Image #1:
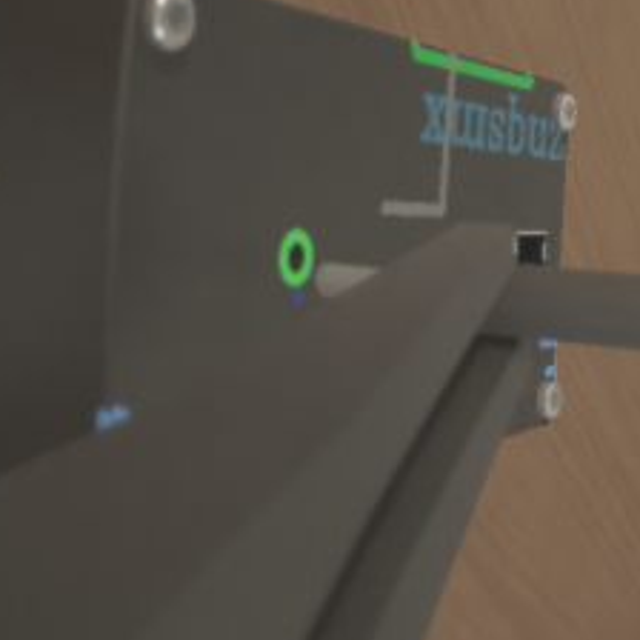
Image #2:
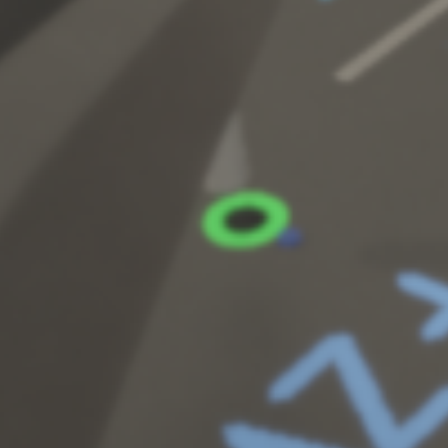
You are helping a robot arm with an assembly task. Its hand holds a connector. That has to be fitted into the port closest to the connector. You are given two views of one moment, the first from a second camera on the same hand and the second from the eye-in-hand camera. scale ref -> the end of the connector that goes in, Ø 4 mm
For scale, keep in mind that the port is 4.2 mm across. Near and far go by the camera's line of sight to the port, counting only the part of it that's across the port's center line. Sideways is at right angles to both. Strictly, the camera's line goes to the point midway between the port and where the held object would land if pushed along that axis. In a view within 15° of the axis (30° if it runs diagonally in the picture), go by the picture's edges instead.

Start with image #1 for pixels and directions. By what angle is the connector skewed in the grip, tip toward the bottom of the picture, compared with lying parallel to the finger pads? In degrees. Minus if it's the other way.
0
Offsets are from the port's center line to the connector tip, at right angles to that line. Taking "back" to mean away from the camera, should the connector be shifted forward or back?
back
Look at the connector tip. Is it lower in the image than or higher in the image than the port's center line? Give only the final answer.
Lower
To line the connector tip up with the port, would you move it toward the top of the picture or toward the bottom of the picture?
Up
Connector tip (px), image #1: (322, 279)
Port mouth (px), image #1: (296, 257)
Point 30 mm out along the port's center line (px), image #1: (498, 278)
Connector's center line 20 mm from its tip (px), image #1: (459, 294)
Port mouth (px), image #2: (245, 219)
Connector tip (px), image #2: (226, 184)
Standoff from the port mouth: 6 mm
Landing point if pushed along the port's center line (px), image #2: (238, 248)
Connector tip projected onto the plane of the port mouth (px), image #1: (281, 274)
